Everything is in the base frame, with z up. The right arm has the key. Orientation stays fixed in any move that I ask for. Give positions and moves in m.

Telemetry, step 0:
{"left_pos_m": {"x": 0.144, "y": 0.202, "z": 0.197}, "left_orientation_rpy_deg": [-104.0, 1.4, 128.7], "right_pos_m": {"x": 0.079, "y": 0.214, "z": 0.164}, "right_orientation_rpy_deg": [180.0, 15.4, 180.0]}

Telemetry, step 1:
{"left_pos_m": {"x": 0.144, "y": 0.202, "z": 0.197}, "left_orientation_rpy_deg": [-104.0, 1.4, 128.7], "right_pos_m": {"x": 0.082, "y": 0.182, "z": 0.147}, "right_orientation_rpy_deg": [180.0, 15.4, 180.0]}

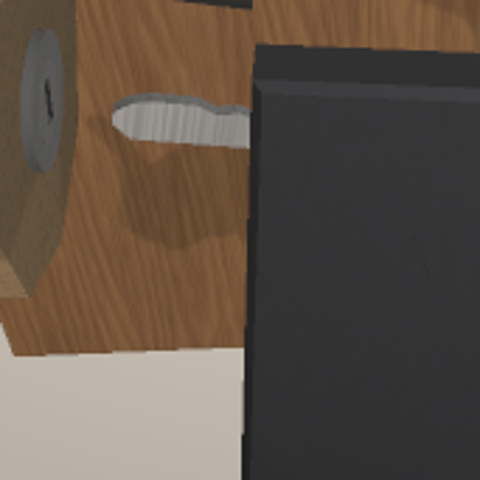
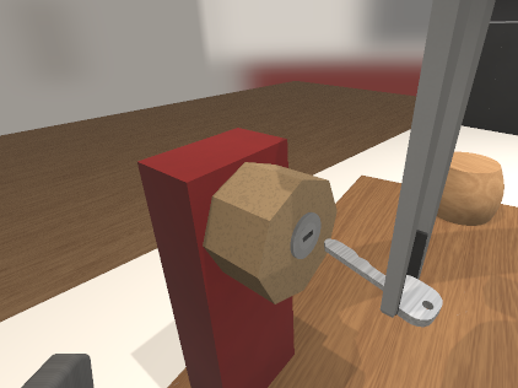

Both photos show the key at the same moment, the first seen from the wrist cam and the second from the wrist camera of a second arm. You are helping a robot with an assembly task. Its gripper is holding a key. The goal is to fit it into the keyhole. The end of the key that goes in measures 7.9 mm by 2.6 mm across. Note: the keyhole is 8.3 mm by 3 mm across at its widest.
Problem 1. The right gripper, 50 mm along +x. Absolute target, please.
{"x": 0.132, "y": 0.182, "z": 0.147}
